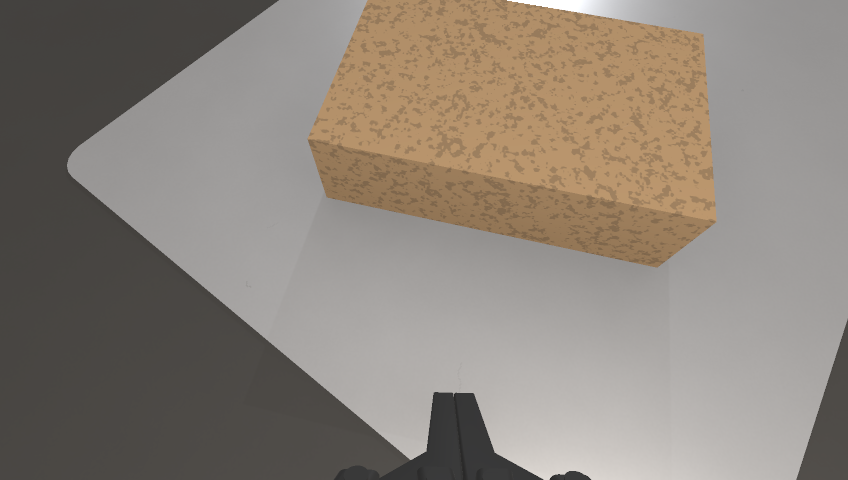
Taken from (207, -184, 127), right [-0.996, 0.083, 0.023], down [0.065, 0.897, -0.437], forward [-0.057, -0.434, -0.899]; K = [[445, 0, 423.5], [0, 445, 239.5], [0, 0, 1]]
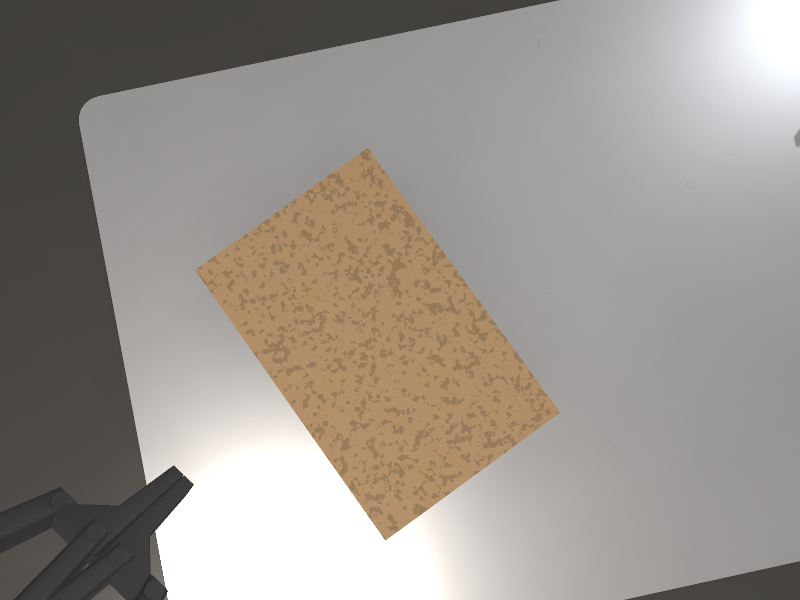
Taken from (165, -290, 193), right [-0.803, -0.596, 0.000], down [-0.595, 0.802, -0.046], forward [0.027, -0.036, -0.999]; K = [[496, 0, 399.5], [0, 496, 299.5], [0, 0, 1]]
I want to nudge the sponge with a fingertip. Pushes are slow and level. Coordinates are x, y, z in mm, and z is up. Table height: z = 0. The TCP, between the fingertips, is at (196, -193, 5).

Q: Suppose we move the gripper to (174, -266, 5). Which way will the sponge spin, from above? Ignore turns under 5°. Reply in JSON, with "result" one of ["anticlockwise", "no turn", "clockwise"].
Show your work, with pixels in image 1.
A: The push goes from (452, 413) to (494, 172).
In image 1, it goes mostly up.
The center of mass is at (511, 117). Projected to the push's height, it's at (505, 137).
The push's line passes through the center of mass.
Pushing up, through the center of mass, slides it with almost no turn.
Answer: {"result": "no turn"}
